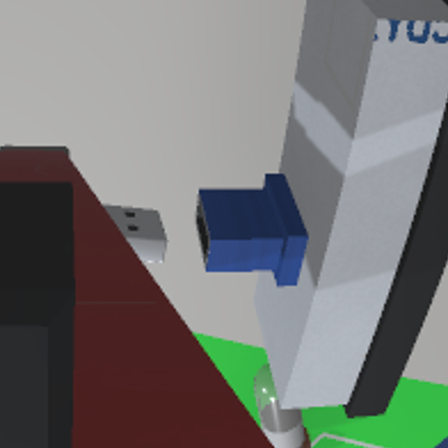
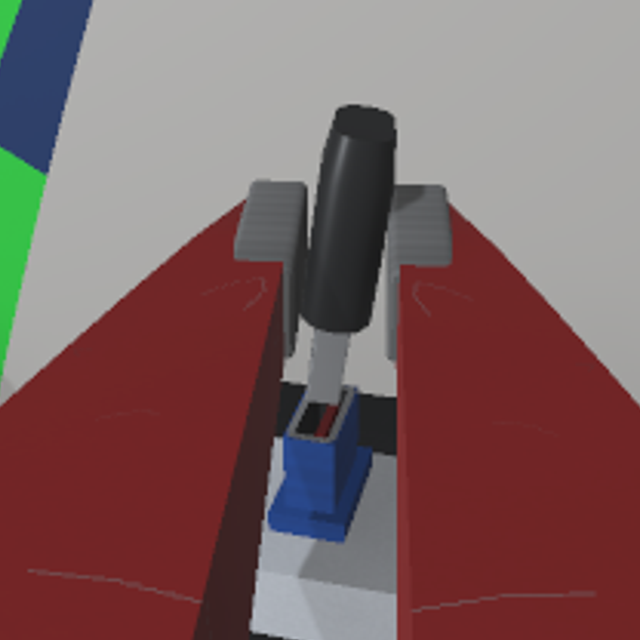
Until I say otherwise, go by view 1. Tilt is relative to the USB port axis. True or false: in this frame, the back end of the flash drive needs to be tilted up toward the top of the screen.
False
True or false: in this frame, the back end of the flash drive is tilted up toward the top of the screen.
True
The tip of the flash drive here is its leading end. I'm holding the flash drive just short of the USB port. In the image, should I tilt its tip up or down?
Up
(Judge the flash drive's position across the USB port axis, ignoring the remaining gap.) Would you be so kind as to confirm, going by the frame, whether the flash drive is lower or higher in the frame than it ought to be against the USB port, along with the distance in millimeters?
Lower, 1.0 mm
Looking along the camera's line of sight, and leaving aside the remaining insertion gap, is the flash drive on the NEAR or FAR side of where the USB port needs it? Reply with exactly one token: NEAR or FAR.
NEAR
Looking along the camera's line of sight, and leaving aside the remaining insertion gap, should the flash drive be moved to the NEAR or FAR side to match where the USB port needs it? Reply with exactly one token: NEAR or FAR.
FAR
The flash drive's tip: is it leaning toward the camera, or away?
away
